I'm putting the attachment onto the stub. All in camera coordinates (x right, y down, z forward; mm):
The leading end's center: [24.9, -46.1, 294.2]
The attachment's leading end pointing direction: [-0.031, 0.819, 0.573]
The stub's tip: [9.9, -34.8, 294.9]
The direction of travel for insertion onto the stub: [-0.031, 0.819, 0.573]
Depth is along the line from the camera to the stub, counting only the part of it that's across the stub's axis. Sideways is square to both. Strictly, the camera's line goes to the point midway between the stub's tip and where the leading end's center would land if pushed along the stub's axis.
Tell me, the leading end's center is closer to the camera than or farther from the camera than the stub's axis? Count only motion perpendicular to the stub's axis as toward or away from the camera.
Farther

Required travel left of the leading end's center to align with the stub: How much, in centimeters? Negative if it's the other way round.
+1.42

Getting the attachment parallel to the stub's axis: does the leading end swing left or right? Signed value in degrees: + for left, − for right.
0.0
